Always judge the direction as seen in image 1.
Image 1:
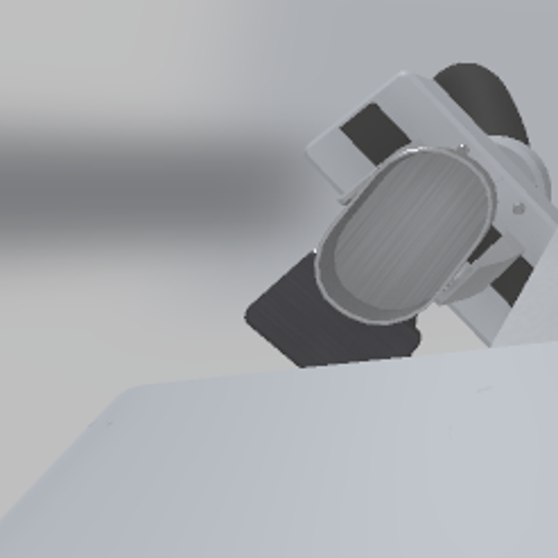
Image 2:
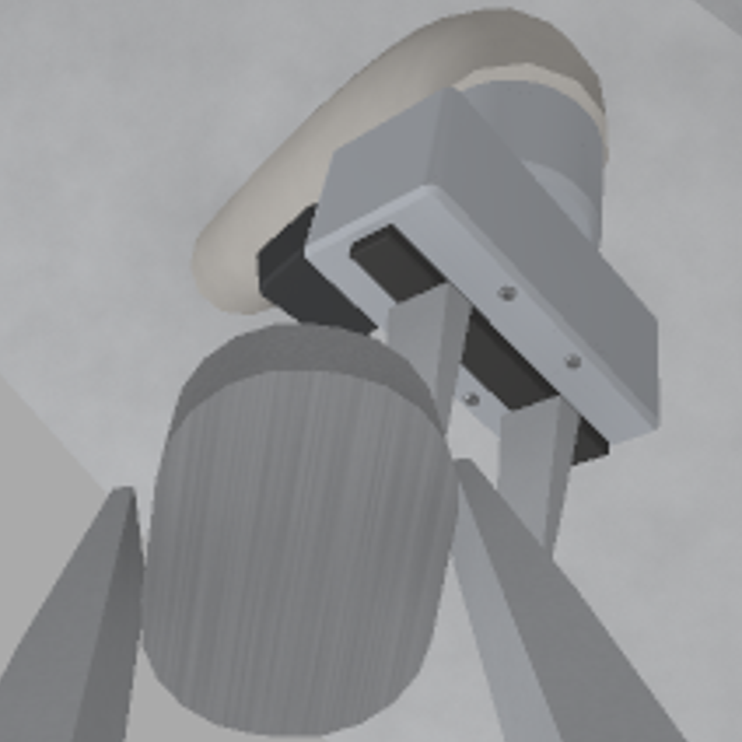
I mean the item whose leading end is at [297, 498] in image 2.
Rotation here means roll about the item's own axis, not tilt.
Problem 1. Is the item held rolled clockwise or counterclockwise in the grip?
Counterclockwise
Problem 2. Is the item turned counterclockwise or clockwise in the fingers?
Counterclockwise
